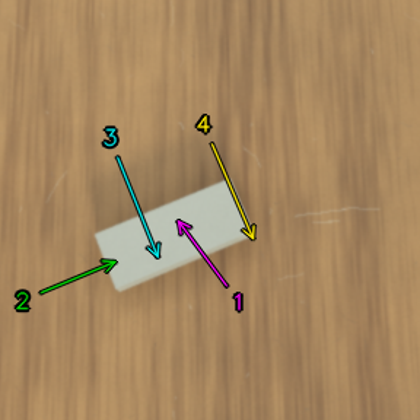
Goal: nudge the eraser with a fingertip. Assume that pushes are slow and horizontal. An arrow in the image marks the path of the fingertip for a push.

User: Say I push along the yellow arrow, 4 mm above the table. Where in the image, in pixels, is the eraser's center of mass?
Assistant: [174, 235]

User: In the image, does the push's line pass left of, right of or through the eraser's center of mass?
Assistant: Right of it

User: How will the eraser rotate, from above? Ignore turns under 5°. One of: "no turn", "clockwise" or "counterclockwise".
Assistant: clockwise
